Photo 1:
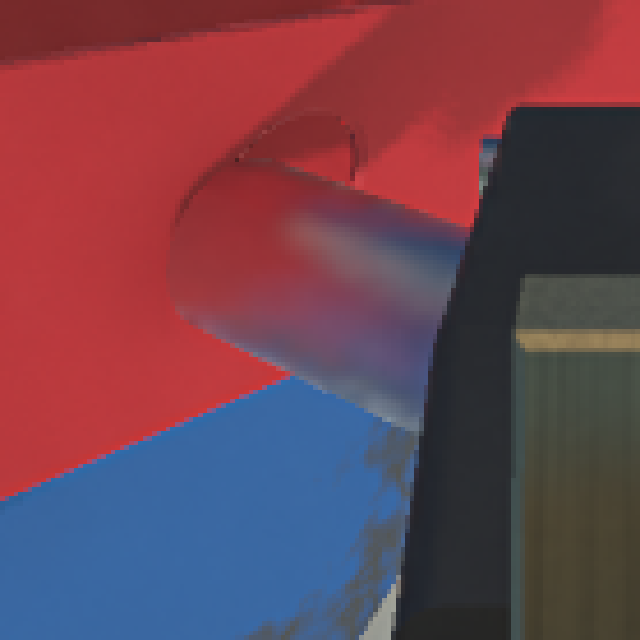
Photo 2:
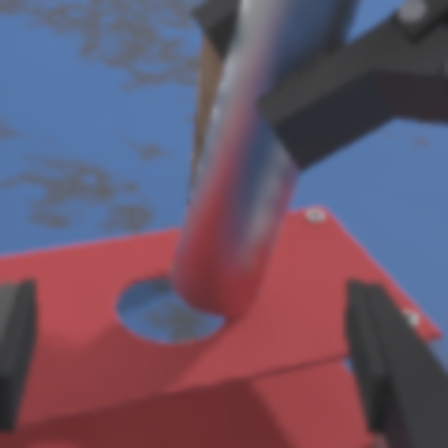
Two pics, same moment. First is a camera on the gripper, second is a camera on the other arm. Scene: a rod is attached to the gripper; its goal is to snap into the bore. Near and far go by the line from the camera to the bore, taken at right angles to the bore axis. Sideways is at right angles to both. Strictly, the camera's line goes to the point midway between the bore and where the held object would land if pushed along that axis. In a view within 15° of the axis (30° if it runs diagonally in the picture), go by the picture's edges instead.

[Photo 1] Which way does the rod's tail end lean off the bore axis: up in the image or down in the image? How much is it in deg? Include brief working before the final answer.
Tip at (229, 238)
30 mm back along its center line: (398, 308)
If it were straight, that would be at (391, 375)
The difference has a component of 56.6 px up in the image
At about 10.2 px/mm, that's 56.6 / 10.2 = 5.5 mm
Its tail end leans asin(5.5 / 30) = 11° that way, so its tip points down in the image
Answer: 11° up
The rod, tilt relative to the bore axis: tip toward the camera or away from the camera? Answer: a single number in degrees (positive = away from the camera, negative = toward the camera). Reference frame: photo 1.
10
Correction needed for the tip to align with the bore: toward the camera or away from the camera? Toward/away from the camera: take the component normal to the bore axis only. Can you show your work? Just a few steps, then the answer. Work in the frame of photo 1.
Photo 1: tip at (229, 238), bore at (286, 204)
Photo 2: tip at (212, 286), bore at (170, 304)
Let g be the gap along the axis, d the offset away from photo 1's camera, and s the offset downward in photo 1
s ≈ 7.0 mm
In photo 1 it looks -2.9 mm out along the axis: 0.79 g + 0.62 d - 0.01 s = -2.9
In photo 2 it looks 9.0 mm across the axis (right is positive): -0.97 d + 0.25 s = 9.0
Solving: g = 2.3 mm, d = -7.5 mm
Answer: away
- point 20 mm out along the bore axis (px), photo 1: (388, 284)
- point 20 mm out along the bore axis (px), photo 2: (176, 227)
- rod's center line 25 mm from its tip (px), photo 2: (237, 207)
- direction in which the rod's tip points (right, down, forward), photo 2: [-0.19, 0.75, 0.63]
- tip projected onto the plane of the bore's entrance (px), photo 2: (211, 294)
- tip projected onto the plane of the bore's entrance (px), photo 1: (219, 229)
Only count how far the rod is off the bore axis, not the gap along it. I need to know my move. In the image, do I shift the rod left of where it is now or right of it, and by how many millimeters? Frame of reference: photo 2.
Left of it, 8.9 mm
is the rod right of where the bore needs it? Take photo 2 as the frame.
yes
